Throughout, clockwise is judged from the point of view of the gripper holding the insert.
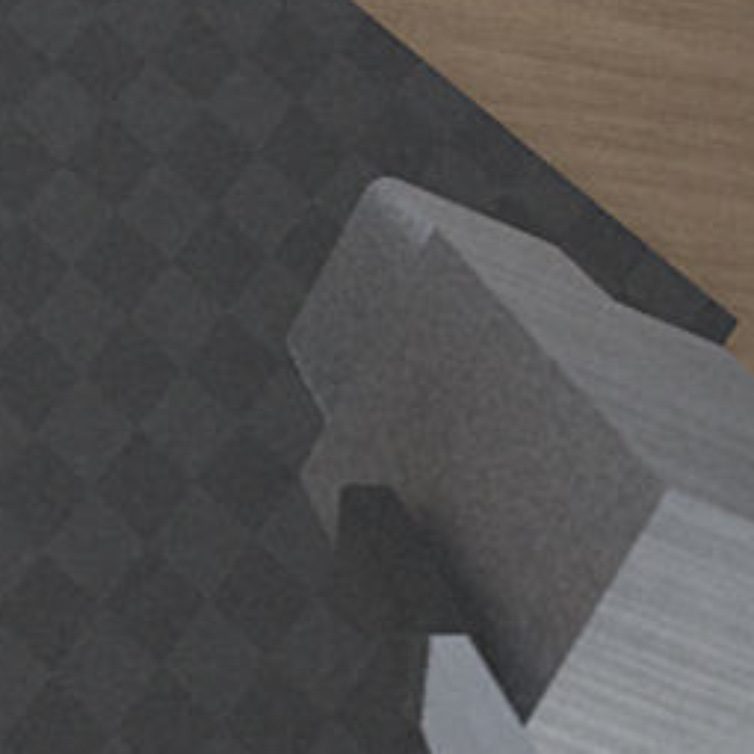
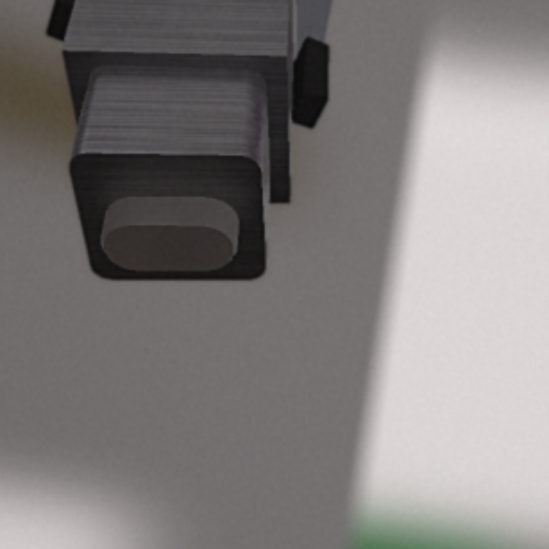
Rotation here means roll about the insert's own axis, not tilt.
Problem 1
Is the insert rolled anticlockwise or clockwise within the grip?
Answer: Clockwise

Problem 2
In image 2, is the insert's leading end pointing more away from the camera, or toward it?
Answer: Toward

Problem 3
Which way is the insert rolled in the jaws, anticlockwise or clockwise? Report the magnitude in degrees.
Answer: 22° clockwise
